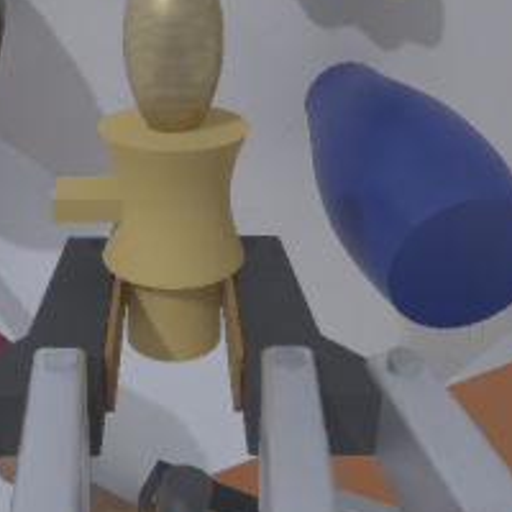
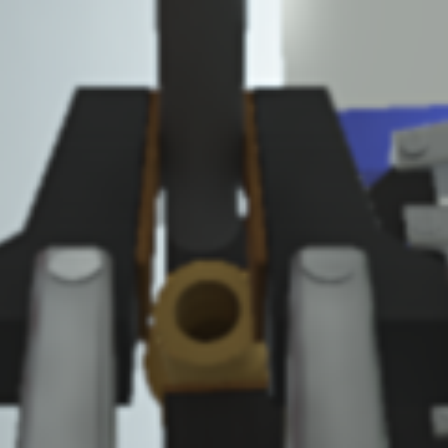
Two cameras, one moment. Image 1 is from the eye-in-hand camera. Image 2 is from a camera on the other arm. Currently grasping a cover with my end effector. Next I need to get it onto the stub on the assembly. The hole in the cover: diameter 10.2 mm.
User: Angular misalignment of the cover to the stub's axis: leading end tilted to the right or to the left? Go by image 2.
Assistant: Left
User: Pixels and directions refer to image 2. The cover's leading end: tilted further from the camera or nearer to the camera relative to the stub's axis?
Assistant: Nearer
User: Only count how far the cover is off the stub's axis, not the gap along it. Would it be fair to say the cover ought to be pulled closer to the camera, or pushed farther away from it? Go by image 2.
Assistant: pulled
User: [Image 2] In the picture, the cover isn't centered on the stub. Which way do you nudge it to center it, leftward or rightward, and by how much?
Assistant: Leftward, 0.8 mm
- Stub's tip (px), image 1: (187, 481)
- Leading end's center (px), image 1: (174, 335)
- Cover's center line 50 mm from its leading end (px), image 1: (173, 61)
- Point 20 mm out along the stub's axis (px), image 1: (204, 390)
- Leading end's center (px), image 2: (207, 310)
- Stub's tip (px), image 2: (201, 219)
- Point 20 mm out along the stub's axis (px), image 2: (201, 310)
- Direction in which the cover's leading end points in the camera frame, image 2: [-0.09, -0.65, -0.76]
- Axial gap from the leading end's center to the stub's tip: 30.9 mm
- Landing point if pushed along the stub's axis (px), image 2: (208, 175)
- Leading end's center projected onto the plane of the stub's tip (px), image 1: (149, 479)
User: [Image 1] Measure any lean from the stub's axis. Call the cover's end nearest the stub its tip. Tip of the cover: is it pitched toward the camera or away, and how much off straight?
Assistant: Away, 6.5°
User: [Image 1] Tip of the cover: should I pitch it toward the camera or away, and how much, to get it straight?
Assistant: Toward, 6.5°
